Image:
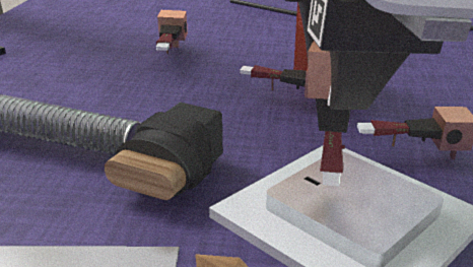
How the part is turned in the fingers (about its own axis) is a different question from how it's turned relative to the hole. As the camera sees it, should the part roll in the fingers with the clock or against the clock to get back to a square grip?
against the clock

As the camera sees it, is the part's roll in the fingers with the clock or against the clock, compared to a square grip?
with the clock

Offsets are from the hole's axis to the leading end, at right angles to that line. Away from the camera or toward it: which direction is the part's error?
Toward the camera.

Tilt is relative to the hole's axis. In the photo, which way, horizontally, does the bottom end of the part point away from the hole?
Right

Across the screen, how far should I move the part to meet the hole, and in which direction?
8.9 mm to the left

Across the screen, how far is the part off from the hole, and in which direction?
8.9 mm to the right

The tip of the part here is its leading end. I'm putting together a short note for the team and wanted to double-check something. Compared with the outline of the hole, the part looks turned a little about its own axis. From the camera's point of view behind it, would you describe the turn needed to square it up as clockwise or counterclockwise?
Clockwise
